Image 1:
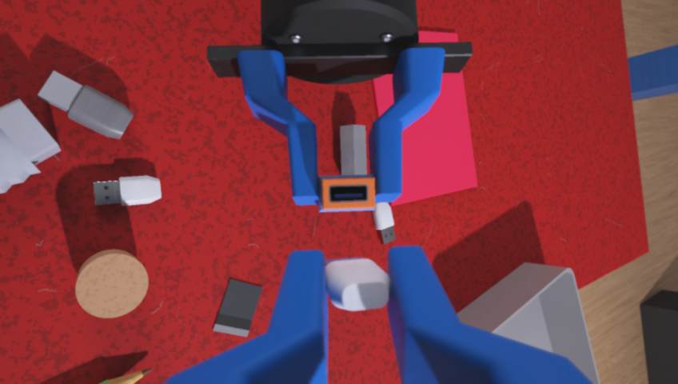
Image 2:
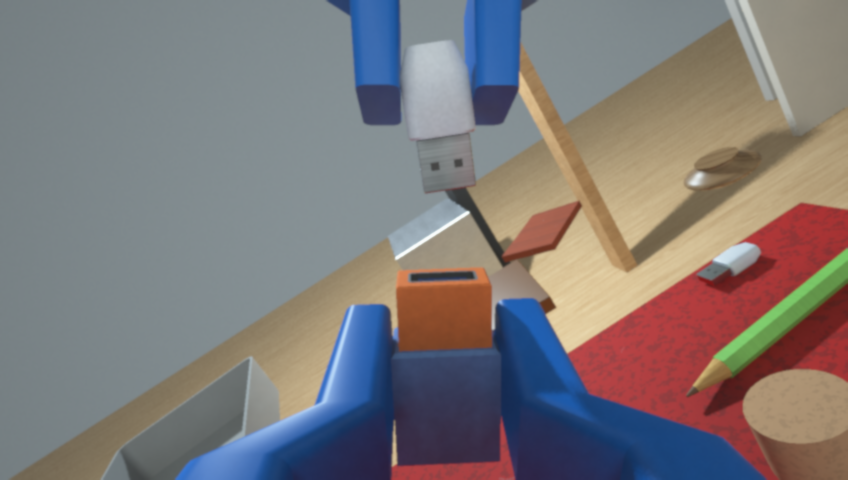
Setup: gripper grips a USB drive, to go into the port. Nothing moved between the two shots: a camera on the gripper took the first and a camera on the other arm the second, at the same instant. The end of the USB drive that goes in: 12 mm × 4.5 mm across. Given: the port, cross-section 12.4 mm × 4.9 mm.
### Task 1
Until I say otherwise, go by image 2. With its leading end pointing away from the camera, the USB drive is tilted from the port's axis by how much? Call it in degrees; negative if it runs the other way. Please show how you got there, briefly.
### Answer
If it were straight, the USB drive would be seen about 81° from end-on
It's seen about 83° from end-on
Its back end leans 83 - 81 = 2° away from the camera, so its leading end points toward the camera
Final answer: -2

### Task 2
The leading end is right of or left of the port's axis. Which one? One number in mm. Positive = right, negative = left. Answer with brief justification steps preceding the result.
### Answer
Leading end at (449, 188), port at (442, 276)
Gap along the axis ≈ 13.7 mm
Pushed straight in, it lands at (450, 246)
Its miss has a component of 9.2 px right
Scale that way ≈ 4.63 px/mm
Offset = 9.2 / 4.63 = 2.0 mm
Final answer: 2.0

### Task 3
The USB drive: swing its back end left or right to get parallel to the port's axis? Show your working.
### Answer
Leading end at (449, 188)
30 mm back along its center line: (430, 53)
If it were straight, that would be at (446, 50)
The difference has a component of 16.0 px left
At about 4.62 px/mm, that's 16.0 / 4.62 = 3.5 mm
Its back end leans asin(3.5 / 30) = 7° that way, so its leading end points right
Final answer: right

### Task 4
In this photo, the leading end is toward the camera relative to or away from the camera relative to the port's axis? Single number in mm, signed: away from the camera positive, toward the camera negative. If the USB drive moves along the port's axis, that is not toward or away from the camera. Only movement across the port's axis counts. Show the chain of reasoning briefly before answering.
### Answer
Leading end at (449, 188), port at (442, 276)
Gap along the axis ≈ 13.7 mm
Pushed straight in, it lands at (450, 246)
Its miss has a component of 29.8 px away from the camera
Scale that way ≈ 1.37 px/mm
Offset = 29.8 / 1.37 = 21.8 mm
Final answer: 21.8
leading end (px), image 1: (343, 265)
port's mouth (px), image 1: (348, 193)
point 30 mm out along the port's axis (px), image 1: (355, 194)
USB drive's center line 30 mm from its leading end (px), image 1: (364, 294)
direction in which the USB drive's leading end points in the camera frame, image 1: [-0.16, -0.04, 0.99]
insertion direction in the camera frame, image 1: [-0.04, 0.00, 1.00]
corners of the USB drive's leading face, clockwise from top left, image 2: (423, 191), (474, 183), (476, 185), (424, 193)
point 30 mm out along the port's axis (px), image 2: (438, 119)
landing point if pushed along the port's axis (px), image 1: (341, 257)

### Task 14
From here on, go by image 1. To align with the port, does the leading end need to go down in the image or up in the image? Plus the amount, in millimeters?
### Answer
up, 21.8 mm

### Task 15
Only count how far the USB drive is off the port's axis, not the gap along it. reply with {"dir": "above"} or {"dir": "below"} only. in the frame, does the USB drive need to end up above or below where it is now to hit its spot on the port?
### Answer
{"dir": "above"}
